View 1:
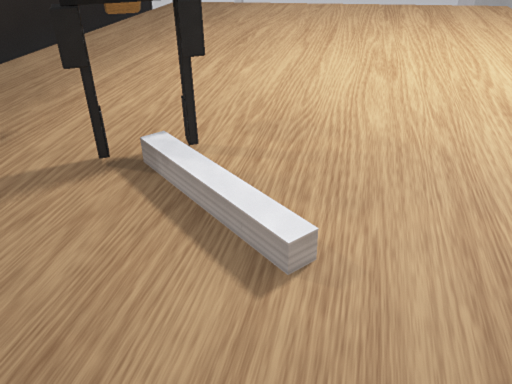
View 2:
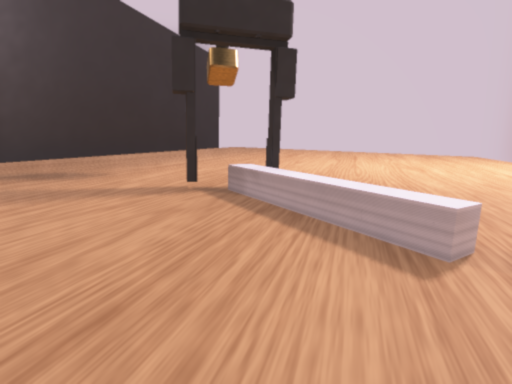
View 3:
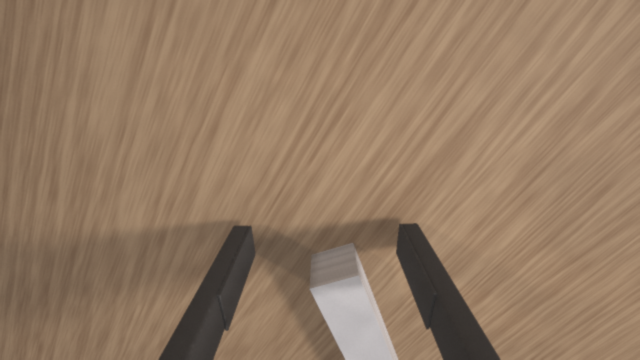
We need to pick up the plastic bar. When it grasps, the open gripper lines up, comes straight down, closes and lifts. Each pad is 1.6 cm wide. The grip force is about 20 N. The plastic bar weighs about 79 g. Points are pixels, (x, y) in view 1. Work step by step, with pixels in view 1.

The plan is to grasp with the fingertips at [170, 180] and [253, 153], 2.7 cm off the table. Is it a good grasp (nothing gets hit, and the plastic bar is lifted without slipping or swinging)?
Way in: clear.
Between the pads: nothing. They close 0.5 cm short of it.
Answer: No.
